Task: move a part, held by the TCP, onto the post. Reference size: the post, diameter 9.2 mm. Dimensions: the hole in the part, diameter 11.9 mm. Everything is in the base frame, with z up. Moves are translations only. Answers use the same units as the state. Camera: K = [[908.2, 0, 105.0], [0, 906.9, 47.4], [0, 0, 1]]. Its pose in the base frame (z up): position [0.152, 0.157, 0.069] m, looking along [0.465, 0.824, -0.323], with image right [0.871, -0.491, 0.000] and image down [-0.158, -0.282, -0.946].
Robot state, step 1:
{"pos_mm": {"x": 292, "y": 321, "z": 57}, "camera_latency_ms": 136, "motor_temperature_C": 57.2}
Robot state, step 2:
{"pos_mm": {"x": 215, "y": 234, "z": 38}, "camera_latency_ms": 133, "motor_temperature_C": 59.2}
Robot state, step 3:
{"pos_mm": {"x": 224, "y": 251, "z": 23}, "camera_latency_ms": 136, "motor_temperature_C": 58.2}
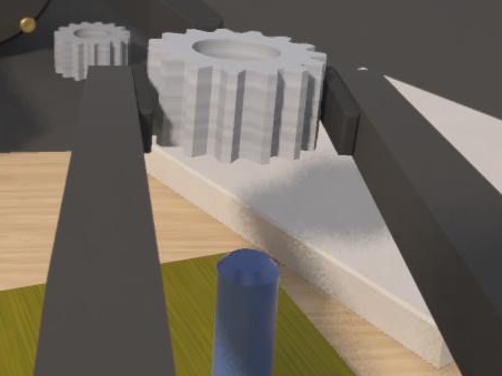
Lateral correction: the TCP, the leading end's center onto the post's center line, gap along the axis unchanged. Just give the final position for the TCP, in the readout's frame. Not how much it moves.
{"x": 229, "y": 251, "z": 23}
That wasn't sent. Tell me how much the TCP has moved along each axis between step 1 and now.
{"x": -68, "y": -70, "z": -34}
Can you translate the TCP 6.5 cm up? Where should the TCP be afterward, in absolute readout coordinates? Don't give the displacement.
{"x": 224, "y": 251, "z": 88}
